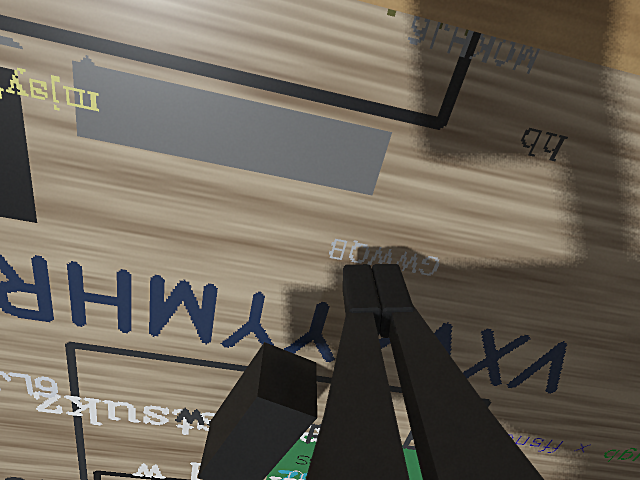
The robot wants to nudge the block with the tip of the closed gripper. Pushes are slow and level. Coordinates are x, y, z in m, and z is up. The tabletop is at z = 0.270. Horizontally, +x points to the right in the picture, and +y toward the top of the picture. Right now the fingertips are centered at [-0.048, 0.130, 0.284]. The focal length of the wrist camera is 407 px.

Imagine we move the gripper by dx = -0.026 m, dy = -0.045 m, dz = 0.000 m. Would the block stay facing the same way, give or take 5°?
Yes.
